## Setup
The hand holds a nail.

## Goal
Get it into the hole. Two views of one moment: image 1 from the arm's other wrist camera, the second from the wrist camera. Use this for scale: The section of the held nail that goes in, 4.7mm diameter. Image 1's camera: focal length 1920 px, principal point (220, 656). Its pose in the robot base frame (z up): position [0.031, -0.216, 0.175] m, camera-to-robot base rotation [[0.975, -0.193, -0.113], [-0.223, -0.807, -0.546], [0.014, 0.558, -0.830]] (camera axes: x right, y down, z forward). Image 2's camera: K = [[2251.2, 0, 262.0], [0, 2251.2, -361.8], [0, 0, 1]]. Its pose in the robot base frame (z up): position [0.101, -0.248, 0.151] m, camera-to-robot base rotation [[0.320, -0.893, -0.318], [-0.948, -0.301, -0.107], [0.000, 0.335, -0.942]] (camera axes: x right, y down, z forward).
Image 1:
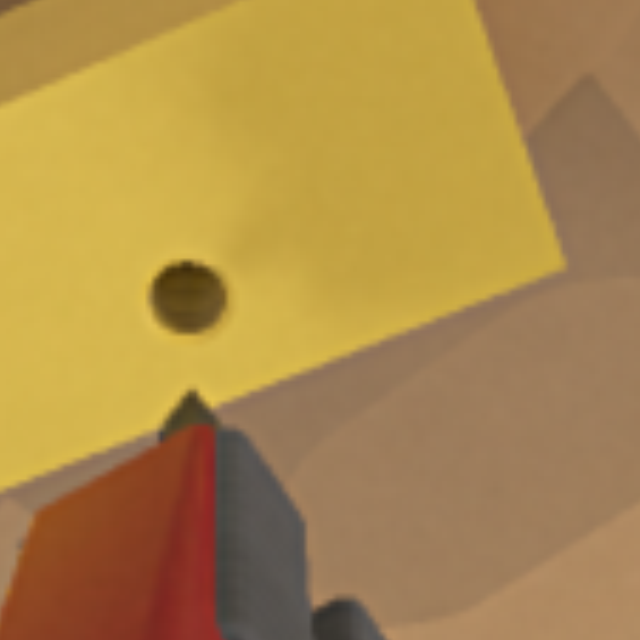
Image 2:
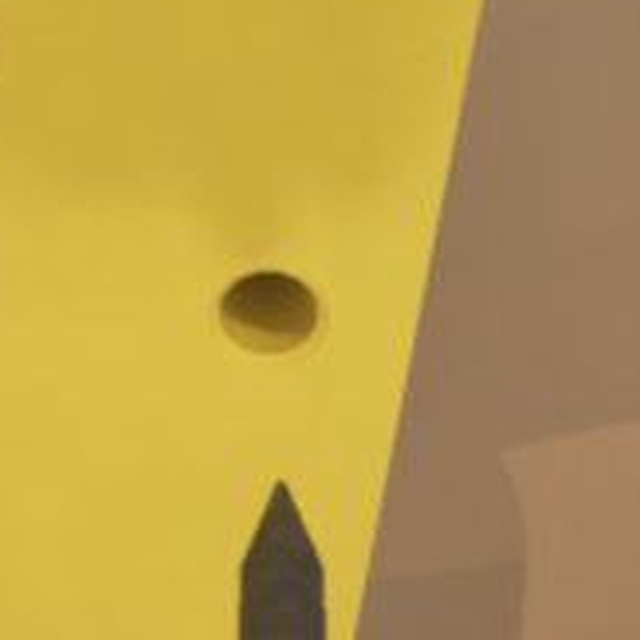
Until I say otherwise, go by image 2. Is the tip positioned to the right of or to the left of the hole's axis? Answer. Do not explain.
right
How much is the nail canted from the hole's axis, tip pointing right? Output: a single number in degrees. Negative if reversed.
0
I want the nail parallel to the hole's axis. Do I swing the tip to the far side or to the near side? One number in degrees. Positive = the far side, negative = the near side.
0
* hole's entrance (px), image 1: (187, 302)
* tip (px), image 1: (191, 392)
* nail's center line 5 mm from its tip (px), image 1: (191, 422)
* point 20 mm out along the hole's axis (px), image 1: (187, 413)
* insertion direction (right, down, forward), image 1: [-0.01, -0.56, 0.83]
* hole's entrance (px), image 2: (268, 320)
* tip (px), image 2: (281, 485)
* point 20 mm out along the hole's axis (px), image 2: (269, 541)
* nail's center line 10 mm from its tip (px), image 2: (282, 613)
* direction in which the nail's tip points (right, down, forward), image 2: [0.00, -0.34, 0.94]
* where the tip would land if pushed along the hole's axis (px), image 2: (279, 320)
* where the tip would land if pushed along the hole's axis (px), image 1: (191, 309)
